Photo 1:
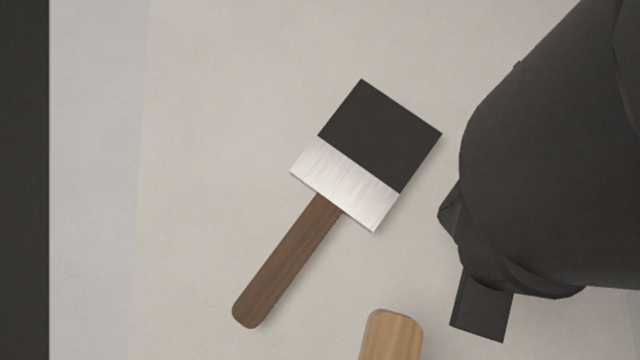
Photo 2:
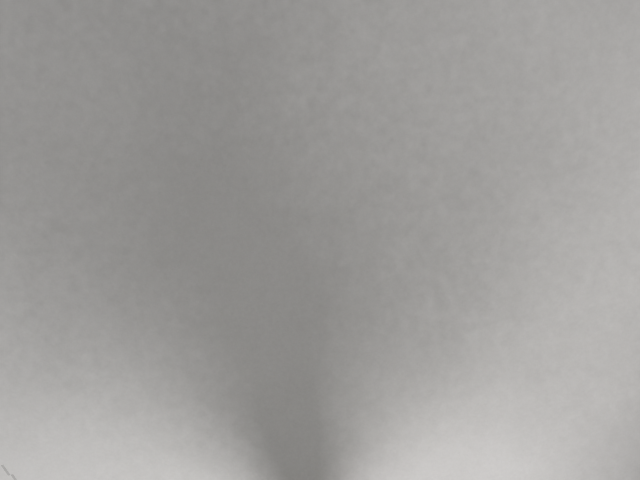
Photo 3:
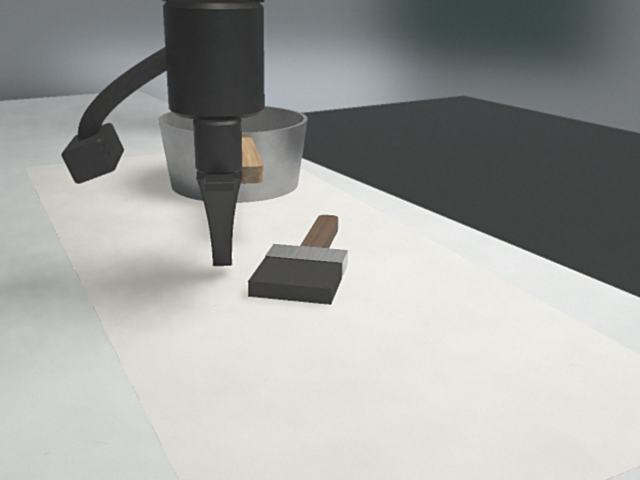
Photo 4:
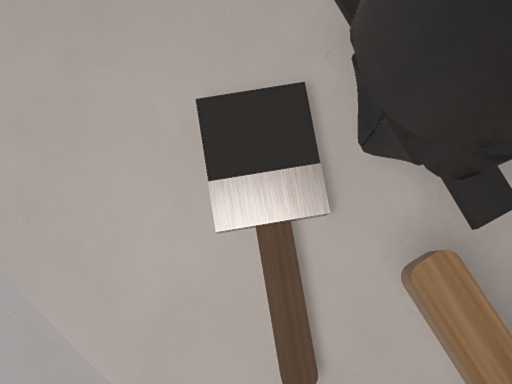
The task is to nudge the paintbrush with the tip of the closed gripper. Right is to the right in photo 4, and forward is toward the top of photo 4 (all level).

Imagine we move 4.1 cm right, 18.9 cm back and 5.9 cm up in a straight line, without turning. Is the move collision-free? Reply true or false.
false
